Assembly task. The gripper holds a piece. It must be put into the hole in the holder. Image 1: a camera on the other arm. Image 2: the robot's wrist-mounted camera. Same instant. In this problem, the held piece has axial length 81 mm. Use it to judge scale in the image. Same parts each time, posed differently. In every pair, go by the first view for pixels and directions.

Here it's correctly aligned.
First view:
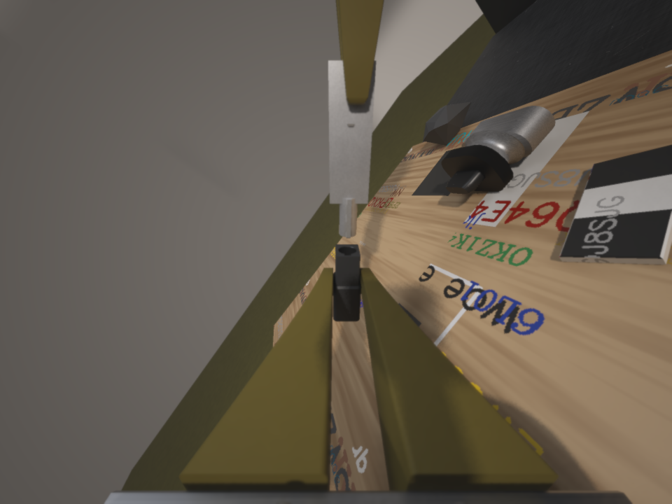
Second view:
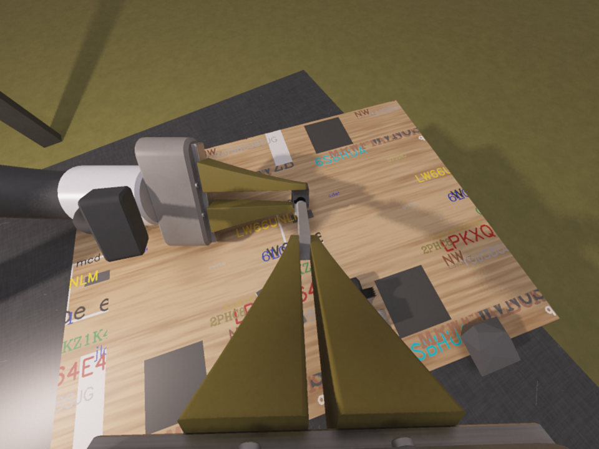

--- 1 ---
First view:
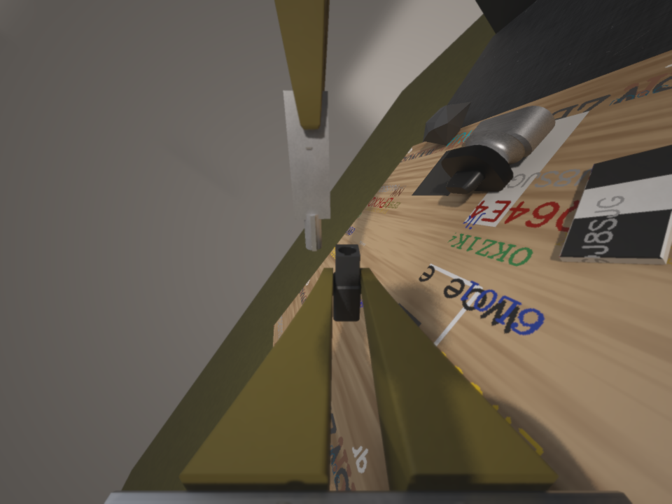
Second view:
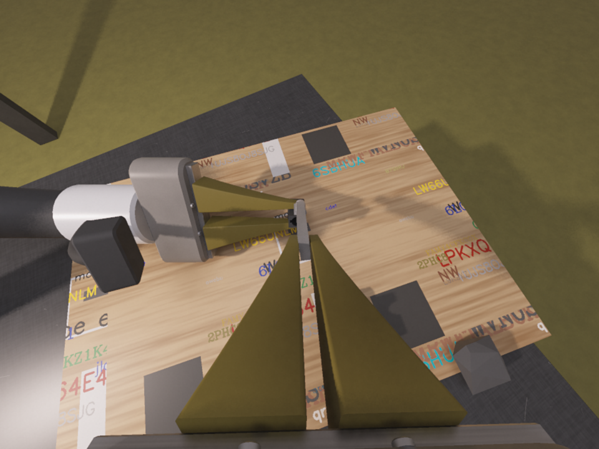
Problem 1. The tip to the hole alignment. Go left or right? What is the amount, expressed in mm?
Right, 21 mm
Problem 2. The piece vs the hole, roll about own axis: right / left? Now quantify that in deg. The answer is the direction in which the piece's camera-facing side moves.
Right, 6.9 deg
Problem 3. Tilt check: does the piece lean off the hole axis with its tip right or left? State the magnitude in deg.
Right, 0.5 deg
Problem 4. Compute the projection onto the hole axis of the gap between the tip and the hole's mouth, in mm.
0 mm

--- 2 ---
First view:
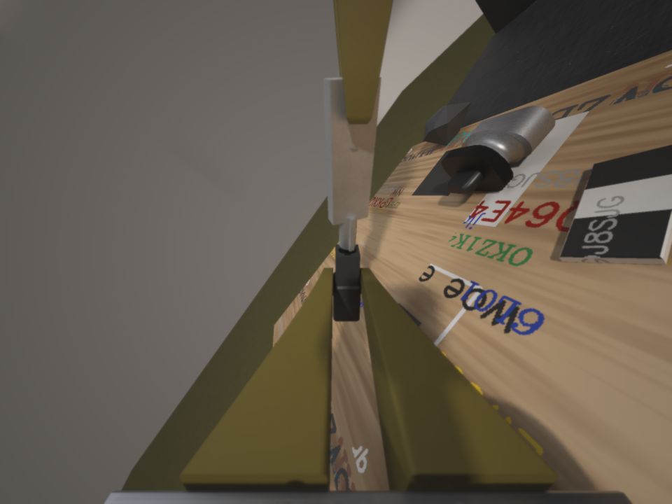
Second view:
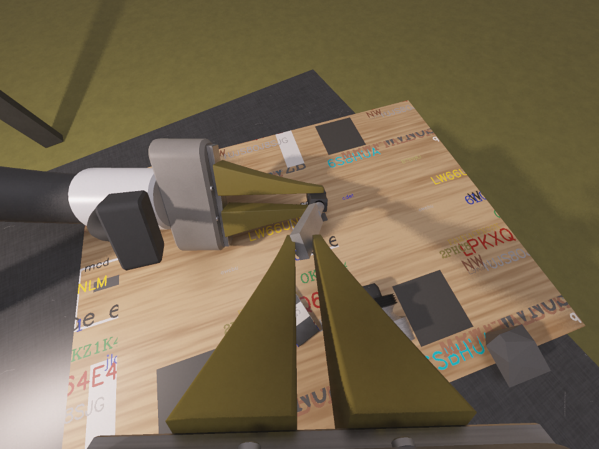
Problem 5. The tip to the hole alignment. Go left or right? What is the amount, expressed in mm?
0 mm
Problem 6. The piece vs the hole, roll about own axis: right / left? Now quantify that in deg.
Right, 21.4 deg
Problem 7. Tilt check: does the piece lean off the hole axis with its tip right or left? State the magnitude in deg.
Left, 0.3 deg
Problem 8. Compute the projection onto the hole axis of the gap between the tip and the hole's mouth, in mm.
3 mm

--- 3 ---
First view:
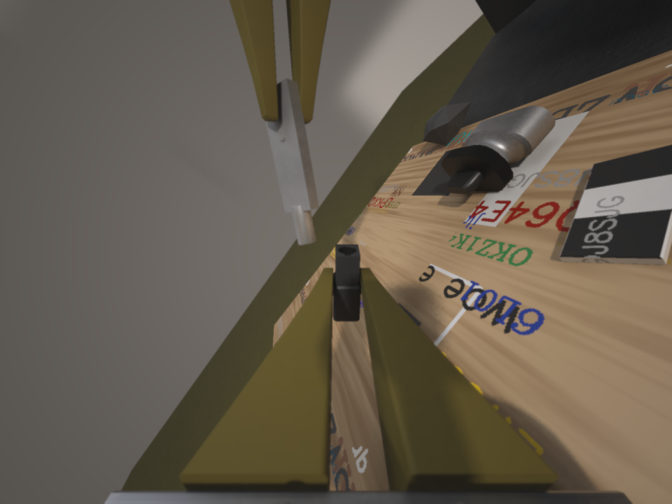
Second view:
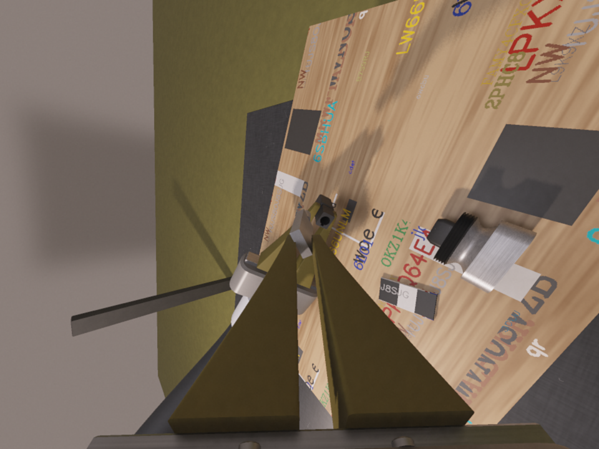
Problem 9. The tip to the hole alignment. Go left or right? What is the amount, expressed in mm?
Right, 24 mm
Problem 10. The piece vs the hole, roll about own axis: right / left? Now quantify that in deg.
Left, 35.0 deg
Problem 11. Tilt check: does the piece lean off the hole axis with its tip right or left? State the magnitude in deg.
Right, 8.6 deg
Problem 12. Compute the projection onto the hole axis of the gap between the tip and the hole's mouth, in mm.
5 mm

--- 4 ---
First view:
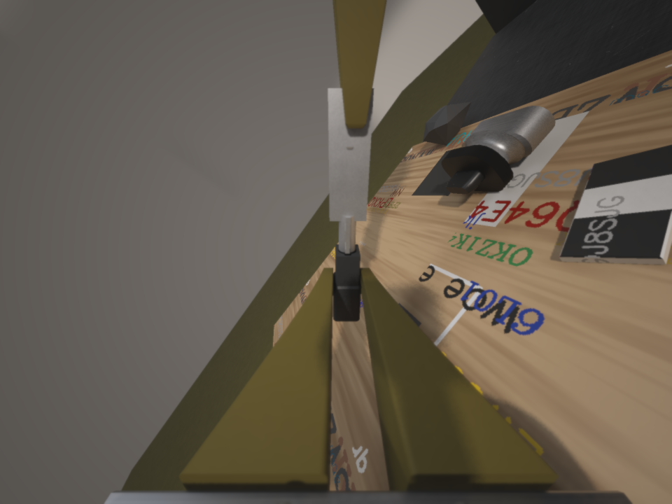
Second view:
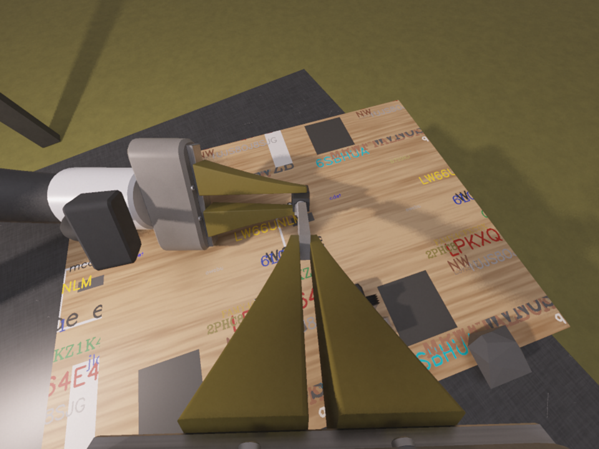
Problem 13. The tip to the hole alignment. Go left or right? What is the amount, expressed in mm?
0 mm
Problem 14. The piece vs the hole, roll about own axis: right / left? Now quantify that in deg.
0.0 deg
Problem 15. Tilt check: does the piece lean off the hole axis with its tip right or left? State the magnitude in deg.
0.0 deg
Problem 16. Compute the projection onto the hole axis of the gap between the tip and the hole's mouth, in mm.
0 mm
